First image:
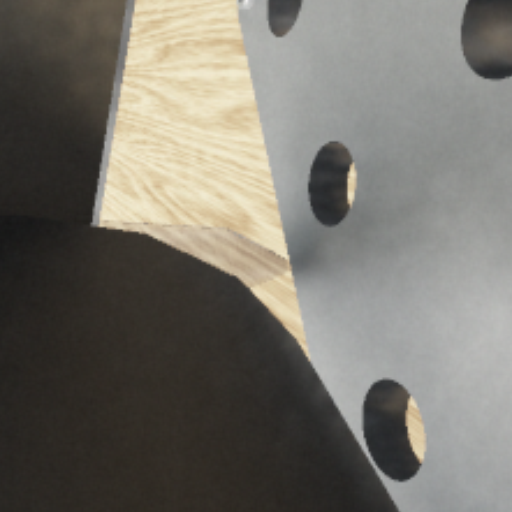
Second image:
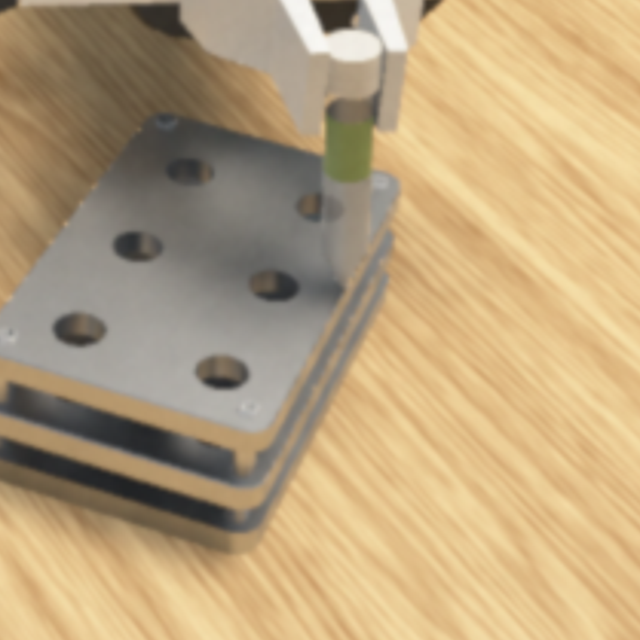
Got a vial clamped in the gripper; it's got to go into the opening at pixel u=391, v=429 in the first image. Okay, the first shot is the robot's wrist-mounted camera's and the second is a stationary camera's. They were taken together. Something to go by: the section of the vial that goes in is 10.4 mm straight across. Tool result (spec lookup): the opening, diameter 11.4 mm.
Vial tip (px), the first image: (283, 266)
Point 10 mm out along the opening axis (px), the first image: (305, 429)
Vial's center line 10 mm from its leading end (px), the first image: (218, 262)
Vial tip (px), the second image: (344, 283)
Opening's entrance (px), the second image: (320, 208)
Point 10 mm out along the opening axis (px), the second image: (324, 171)
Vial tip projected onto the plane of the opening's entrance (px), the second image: (343, 288)
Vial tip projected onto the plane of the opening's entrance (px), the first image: (291, 266)

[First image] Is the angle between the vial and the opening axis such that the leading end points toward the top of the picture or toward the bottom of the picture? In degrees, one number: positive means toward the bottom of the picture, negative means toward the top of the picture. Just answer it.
2

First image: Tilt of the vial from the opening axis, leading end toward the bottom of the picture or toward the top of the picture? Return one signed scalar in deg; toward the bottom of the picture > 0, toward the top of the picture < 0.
2

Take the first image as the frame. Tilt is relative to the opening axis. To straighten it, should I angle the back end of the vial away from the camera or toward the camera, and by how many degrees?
Away from the camera, 4 degrees

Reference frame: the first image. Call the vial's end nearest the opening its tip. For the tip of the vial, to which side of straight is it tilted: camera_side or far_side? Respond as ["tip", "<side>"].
["tip", "far_side"]

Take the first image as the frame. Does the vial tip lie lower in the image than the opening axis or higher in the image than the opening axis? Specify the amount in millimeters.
20.8 mm higher

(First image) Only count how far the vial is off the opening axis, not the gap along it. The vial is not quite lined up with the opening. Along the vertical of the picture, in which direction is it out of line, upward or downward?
Upward

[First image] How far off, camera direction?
21.0 mm too far from the camera.

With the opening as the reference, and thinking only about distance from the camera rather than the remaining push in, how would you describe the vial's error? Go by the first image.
Further from the camera than the target

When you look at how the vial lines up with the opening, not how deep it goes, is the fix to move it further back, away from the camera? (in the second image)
Yes

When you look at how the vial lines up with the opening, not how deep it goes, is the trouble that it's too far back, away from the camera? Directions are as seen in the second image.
No
